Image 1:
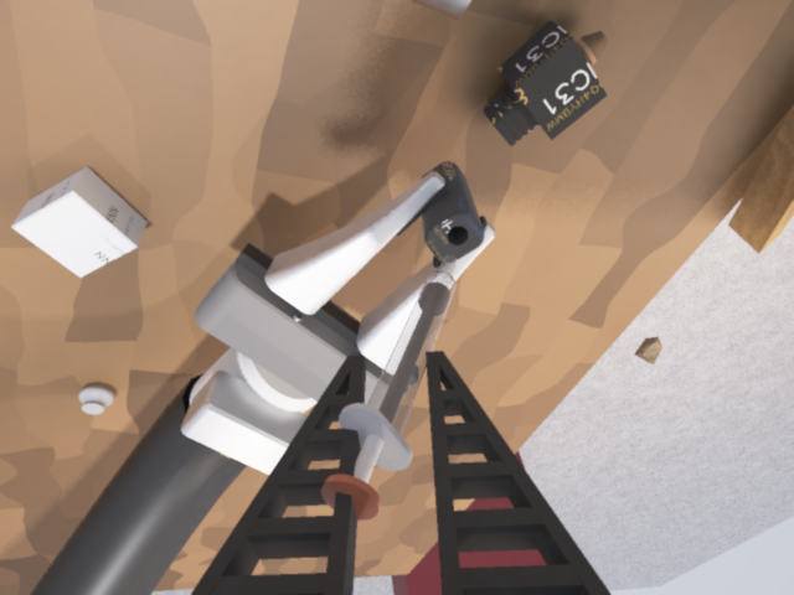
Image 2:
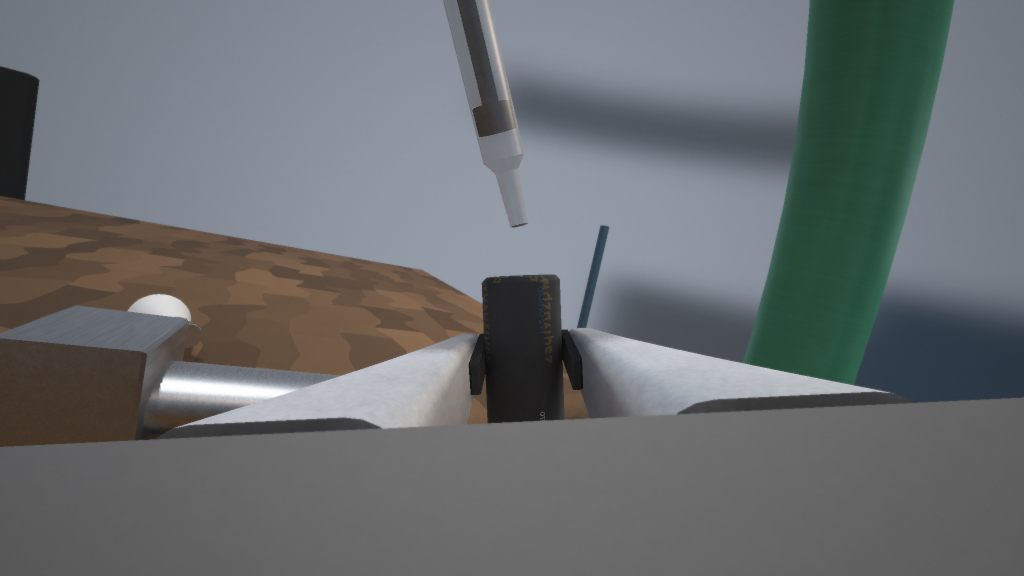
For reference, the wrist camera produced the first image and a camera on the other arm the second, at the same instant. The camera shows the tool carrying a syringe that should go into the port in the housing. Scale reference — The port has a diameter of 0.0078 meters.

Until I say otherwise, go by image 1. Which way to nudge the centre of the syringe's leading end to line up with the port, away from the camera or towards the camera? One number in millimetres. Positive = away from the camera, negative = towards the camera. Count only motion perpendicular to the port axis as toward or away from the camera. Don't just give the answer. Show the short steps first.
Image 1: tip at (450, 260), port at (457, 235)
Image 2: tip at (519, 225), port at (522, 275)
Let g be the gap along the axis, d the offset away from image 1's camera, and s the offset to the right in image 1
s ≈ -4.1 mm
In image 1 it looks 7.6 mm out along the axis: 0.45 g + 0.89 d + 0.02 s = 7.6
In image 2 it looks 12.2 mm out along the axis: 1.0 g - 0.01 d + 0.02 s = 12.2
Solving: g = 12.3 mm, d = 2.4 mm
Answer: -2.4
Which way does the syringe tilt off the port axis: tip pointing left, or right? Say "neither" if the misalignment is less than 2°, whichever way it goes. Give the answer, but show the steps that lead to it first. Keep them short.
Tip at (450, 260)
50 mm back along its center line: (413, 349)
If it were straight, that would be at (467, 351)
The difference has a component of 53.0 px left
At about 3.77 px/mm, that's 53.0 / 3.77 = 14.1 mm
Its rear end leans asin(14.1 / 50) = 16° that way, so its tip points right
Answer: Right
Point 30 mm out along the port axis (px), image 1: (467, 277)
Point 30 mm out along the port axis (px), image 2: (517, 156)
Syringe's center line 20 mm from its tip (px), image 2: (499, 141)
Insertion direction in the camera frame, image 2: [0.04, 1.00, 0.05]
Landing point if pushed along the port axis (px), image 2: (521, 276)
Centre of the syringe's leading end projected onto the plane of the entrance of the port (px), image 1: (447, 244)
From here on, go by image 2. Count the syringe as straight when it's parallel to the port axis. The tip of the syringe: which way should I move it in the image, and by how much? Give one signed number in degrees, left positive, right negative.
11°
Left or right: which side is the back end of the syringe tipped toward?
Left
